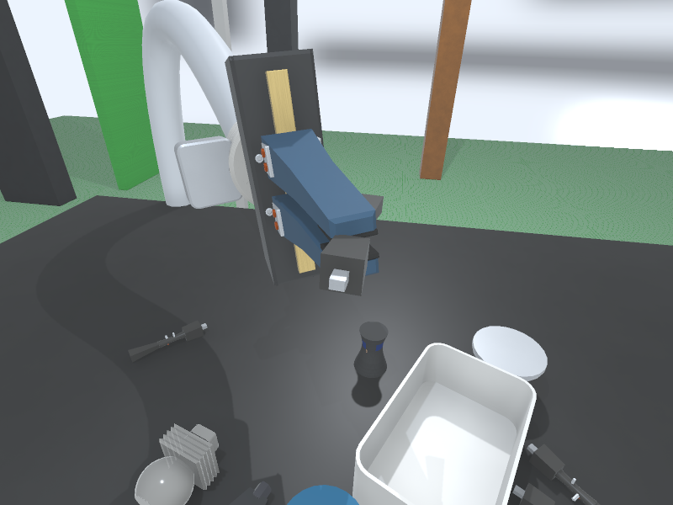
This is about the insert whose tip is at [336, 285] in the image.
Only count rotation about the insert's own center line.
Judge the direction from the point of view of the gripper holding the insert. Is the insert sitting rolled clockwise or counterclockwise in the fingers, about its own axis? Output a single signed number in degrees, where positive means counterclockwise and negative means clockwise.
9.1
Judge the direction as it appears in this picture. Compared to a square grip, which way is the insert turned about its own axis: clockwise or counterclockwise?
Clockwise
